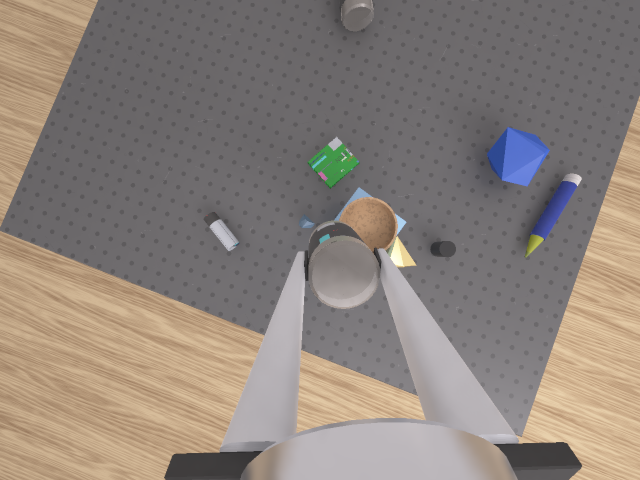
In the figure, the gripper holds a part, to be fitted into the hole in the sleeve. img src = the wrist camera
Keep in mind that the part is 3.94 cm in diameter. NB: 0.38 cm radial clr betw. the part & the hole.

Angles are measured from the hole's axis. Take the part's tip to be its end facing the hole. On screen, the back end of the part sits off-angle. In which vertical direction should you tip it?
Up

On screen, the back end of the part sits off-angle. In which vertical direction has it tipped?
Down

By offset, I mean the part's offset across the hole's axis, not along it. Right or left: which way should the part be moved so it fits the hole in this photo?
right

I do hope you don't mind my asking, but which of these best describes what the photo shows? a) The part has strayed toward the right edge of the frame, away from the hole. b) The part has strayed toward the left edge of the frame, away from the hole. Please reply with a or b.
b

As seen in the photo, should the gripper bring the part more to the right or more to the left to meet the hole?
It should bring it more to the right.

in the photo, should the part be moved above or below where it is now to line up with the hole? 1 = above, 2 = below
1

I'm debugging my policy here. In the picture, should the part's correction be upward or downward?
Upward

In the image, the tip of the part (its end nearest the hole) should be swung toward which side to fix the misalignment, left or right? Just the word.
right

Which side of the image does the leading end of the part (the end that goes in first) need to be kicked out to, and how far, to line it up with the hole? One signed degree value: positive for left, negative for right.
-3°

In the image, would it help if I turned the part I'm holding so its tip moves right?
Yes
